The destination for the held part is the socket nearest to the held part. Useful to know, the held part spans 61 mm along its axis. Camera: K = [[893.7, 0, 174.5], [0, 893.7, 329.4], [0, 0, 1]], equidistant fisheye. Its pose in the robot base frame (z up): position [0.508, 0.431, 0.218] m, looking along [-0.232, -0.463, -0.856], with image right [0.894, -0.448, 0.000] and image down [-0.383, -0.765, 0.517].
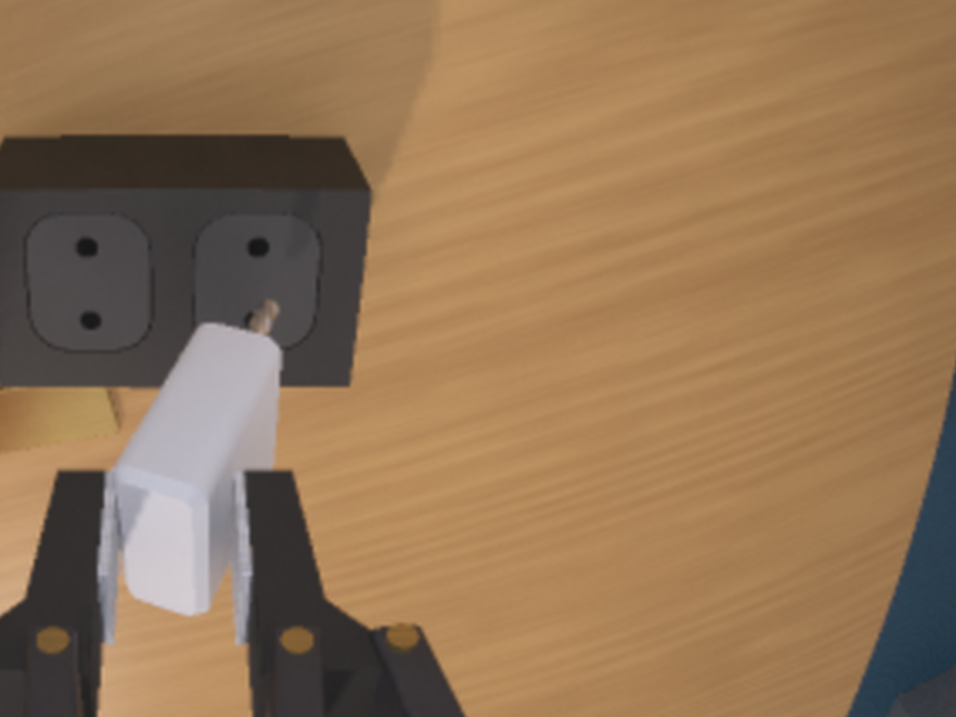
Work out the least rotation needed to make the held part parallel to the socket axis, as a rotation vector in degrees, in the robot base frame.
[2, 24, 0]

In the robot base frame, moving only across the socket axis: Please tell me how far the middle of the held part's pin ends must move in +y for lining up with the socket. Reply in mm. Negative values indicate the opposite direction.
6.4

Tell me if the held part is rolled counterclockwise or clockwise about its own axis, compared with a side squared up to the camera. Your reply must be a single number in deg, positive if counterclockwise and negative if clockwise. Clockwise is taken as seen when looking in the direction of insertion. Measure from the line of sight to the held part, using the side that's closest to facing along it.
18

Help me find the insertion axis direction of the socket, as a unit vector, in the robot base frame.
[0.00, 0.00, -1.00]

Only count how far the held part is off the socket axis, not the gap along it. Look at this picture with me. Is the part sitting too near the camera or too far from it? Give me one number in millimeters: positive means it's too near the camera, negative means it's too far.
-6.5 mm

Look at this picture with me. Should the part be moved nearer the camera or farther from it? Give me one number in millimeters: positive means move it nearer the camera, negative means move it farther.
+6.5 mm

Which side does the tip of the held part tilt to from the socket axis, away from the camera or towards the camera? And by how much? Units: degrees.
Towards, 5 degrees

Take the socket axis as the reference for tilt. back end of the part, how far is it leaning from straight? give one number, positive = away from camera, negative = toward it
+5°
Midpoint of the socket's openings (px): [256, 284]
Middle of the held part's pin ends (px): [268, 339]
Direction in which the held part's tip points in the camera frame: [0.38, -0.61, 0.69]
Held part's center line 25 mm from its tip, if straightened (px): [279, 406]
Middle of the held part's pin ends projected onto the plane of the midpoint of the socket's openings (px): [262, 308]
